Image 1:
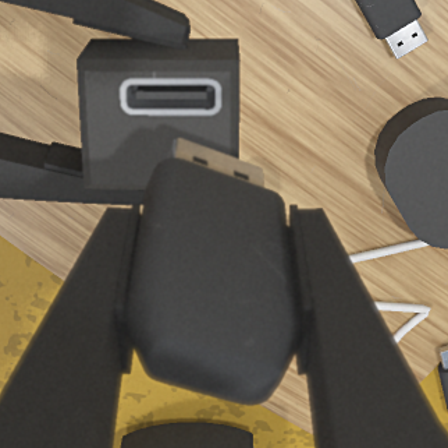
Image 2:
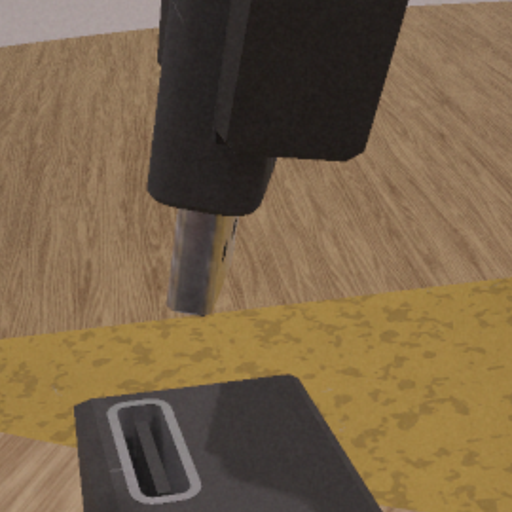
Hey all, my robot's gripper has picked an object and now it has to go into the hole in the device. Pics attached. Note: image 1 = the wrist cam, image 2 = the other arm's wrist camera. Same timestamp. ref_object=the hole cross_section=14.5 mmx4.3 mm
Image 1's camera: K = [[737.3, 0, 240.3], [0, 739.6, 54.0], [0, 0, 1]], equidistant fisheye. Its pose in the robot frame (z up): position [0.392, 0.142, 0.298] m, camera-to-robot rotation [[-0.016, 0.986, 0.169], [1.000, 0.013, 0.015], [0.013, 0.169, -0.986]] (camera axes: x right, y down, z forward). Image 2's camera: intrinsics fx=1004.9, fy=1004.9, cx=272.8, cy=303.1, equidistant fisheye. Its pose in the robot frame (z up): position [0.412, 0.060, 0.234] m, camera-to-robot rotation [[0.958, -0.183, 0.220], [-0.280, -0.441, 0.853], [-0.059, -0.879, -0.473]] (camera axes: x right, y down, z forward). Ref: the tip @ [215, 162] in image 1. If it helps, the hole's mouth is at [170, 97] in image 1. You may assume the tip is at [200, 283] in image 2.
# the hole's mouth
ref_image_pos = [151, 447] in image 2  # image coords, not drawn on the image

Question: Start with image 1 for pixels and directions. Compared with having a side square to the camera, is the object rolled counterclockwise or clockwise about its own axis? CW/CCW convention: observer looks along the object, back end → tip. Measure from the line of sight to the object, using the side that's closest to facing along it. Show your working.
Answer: Across its tip, its midline runs from [170, 146] to [259, 178]
Square to the camera, that would run from [167, 161] to [263, 163]
So it's rolled about 22° clockwise
So: clockwise
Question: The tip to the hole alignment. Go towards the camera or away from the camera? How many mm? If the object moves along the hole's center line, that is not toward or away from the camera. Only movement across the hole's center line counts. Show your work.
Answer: Image 1: tip at [215, 162], hole at [170, 97]
Image 2: tip at [200, 283], hole at [151, 447]
Let g be the gap along the axis, d the offset away from image 1's camera, and s the offset to the right in image 1
s ≈ 7.9 mm
In image 1 it looks 8.2 mm out along the axis: 0.32 g + 0.94 d - 0.1 s = 8.2
In image 2 it looks 14.6 mm out along the axis: 0.83 g + 0.03 d + 0.56 s = 14.6
Solving: g = 12.1 mm, d = 5.5 mm
So: towards, 5.5 mm
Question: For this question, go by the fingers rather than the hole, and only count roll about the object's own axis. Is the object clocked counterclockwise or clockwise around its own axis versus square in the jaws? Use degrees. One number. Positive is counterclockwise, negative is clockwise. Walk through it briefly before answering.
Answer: Across its tip, its midline runs from [170, 146] to [259, 178]
Square in the fingers, that would run from [167, 162] to [263, 162]
So it's rolled about 22° clockwise
So: -22
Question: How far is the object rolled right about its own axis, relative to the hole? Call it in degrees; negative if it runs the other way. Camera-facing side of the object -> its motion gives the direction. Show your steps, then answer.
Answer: Across its tip, its midline runs from [170, 146] to [259, 178]
Matched to the hole, that would run from [167, 162] to [263, 162]
So it's rolled about 22° right
So: 22
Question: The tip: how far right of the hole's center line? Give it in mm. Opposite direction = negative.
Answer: 7.9
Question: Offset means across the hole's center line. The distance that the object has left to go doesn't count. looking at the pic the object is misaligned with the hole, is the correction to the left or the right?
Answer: to the left
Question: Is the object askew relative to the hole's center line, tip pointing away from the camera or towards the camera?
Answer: towards
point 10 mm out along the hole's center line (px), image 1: [166, 118]
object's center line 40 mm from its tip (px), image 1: [213, 359]
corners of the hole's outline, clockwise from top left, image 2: [115, 408], [159, 403], [193, 492], [142, 499]
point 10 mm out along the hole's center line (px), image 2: [147, 348]
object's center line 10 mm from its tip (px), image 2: [215, 178]
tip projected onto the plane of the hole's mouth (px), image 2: [202, 397]
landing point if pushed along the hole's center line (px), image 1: [216, 133]
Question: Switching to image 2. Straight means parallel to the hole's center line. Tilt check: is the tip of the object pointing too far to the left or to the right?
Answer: left
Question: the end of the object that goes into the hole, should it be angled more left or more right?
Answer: right
